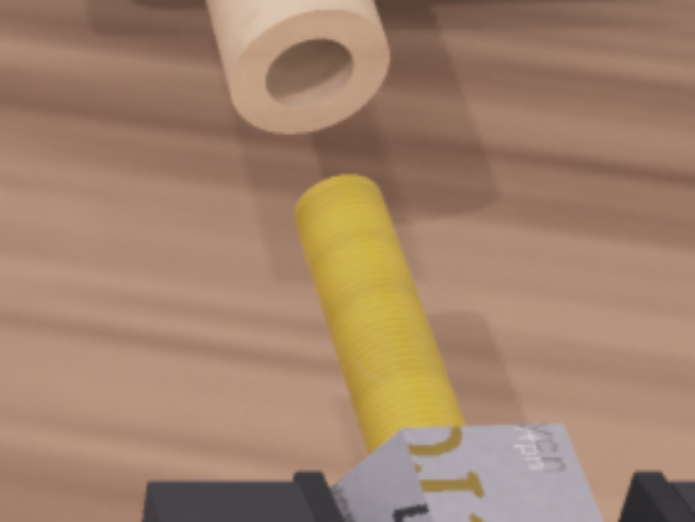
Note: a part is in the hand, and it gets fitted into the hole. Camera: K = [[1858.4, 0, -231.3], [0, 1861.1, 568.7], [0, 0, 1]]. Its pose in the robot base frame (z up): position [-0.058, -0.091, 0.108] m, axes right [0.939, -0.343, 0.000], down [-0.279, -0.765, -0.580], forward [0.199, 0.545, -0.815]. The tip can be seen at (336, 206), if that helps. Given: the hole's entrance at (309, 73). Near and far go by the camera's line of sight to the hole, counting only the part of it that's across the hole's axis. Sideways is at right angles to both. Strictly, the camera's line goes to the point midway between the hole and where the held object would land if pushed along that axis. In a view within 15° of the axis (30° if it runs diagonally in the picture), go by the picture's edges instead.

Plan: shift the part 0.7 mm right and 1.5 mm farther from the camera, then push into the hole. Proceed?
Not yet. That move goes the wrong way. Swing the part's back end 2 degrees farther from the camera, pivoting on its tip. Shift the part 0.7 mm right and 1.5 mm closer to the camera. Then guide it straight in.
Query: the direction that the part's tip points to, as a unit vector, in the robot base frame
[0.31, 0.95, -0.05]
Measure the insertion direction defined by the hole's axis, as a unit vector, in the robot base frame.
[0.32, 0.95, 0.00]
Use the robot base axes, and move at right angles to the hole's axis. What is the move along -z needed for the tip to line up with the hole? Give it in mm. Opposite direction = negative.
-1.7
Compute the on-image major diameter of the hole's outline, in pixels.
91 px
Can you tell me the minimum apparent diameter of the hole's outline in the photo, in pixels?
64 px
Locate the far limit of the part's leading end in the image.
(345, 235)
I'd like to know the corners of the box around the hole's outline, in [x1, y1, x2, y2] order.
[265, 38, 353, 107]
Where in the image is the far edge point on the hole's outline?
(318, 104)
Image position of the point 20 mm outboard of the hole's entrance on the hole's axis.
(369, 275)
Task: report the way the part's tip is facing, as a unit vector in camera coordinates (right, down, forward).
[-0.04, -0.79, 0.62]
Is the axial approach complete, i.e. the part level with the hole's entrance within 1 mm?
no
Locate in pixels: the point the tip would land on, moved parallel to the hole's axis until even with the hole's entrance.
(303, 92)
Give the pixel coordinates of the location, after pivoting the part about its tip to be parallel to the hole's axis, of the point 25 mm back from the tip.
(420, 494)
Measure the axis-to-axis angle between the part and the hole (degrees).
3 degrees
